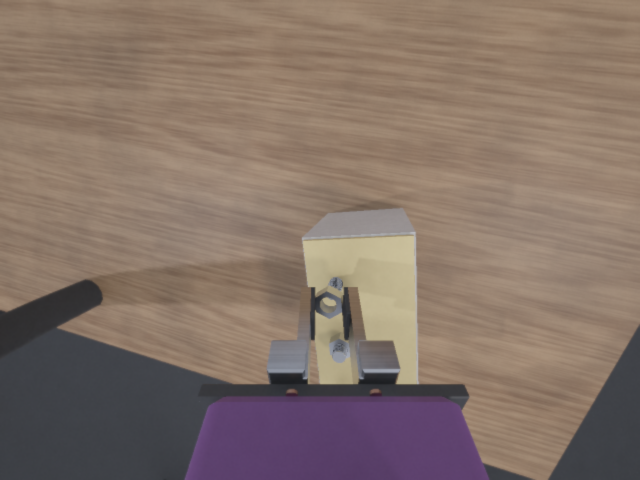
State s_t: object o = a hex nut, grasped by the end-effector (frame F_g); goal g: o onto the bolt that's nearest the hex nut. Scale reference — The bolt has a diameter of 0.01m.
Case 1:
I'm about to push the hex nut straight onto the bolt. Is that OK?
Yes. It's lined up and straight, so push it straight on.

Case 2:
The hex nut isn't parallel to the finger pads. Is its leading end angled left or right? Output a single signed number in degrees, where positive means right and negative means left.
12
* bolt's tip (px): [332, 293]
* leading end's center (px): [330, 298]
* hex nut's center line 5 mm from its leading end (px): [329, 302]
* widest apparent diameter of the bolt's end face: 15 px
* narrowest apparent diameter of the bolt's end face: 13 px
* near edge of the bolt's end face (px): [334, 287]
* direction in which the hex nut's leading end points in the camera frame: [0.20, -0.26, 0.94]
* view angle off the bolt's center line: 28 degrees
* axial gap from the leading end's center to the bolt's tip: 7.2 mm
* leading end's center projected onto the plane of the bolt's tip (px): [332, 293]
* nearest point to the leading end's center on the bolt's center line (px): [330, 298]
